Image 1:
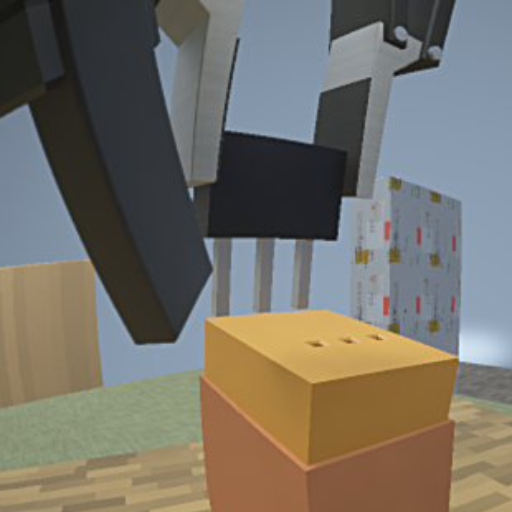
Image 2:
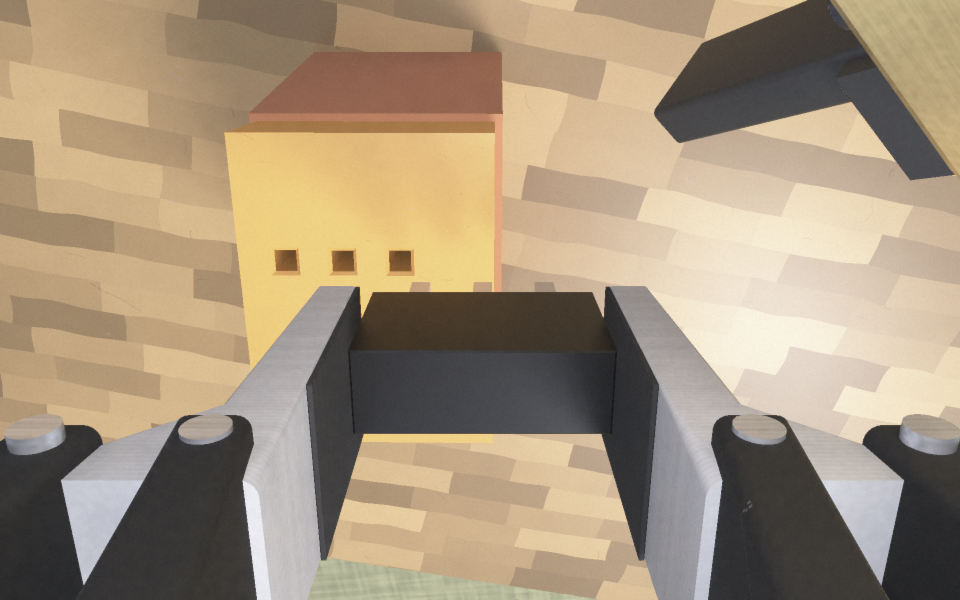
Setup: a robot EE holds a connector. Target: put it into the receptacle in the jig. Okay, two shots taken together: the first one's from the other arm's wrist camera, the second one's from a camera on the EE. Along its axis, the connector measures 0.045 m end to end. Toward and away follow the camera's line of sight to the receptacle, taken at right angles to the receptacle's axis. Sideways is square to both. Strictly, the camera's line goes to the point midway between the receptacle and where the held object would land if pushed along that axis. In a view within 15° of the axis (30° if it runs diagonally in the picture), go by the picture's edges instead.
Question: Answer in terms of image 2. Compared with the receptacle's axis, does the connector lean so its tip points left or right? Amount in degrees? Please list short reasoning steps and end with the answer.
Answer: Tip at (482, 290)
30 mm back along its center line: (482, 351)
If it were straight, that would be at (479, 351)
The difference has a component of 3.4 px right
At about 6.26 px/mm, that's 3.4 / 6.26 = 0.5 mm
Its tail end leans asin(0.5 / 30) = 1° that way, so its tip points left
Answer: left, 1°

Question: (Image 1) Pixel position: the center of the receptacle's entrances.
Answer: (349, 340)

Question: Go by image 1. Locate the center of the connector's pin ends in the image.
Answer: (261, 311)

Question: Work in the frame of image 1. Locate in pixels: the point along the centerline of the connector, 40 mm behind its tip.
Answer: (273, 160)

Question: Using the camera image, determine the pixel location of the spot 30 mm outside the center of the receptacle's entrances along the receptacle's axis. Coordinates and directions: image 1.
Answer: (360, 243)

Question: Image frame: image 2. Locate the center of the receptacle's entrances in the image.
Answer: (342, 261)

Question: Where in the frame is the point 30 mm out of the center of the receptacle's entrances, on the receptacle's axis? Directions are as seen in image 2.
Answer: (307, 311)

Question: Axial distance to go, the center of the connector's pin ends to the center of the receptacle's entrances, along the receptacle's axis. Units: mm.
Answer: 10.1 mm

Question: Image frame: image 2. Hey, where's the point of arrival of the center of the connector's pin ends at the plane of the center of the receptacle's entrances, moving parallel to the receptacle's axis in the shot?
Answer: (483, 275)

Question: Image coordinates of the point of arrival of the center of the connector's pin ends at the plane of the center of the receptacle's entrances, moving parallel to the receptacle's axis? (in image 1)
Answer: (260, 347)

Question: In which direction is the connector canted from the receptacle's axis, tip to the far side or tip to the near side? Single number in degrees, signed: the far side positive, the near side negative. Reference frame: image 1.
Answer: 1

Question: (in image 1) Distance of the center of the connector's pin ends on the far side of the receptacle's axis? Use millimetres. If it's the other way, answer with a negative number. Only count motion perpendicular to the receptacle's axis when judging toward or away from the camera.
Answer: -14.3

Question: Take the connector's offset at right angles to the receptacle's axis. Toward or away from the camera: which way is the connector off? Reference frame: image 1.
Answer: Toward the camera
